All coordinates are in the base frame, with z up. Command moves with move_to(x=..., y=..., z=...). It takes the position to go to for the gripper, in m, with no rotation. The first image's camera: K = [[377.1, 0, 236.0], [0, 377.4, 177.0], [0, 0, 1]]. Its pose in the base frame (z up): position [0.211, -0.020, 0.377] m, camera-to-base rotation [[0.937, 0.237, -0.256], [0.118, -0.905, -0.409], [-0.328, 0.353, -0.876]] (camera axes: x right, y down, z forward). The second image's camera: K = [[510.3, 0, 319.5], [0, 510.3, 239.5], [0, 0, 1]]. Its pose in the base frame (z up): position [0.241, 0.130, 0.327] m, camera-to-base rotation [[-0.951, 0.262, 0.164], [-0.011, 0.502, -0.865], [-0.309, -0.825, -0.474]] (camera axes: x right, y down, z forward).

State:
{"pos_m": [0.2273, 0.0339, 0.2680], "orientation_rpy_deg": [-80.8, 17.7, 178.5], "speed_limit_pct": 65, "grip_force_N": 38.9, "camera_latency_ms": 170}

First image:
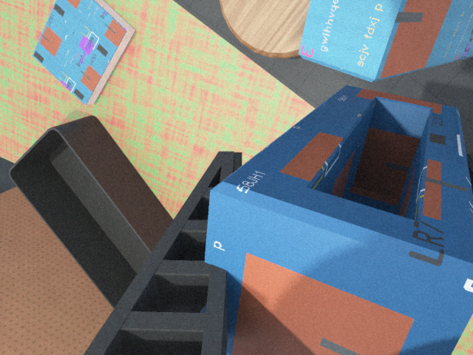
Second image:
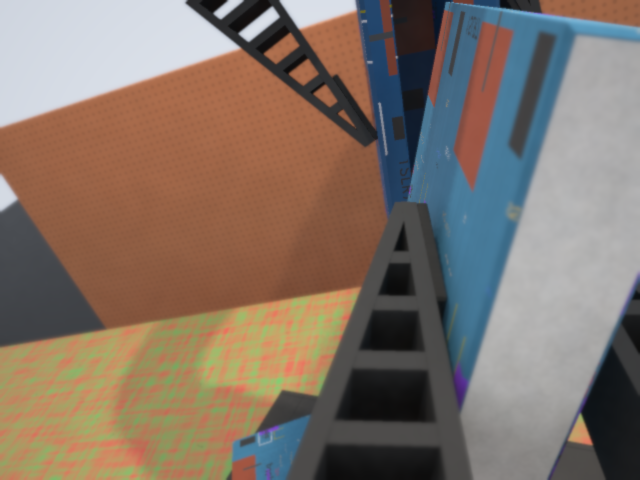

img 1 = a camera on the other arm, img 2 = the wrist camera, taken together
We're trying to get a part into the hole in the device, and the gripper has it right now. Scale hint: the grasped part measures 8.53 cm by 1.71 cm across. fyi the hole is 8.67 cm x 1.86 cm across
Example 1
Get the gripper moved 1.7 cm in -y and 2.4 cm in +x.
move_to(x=0.2513, y=0.0169, z=0.2680)
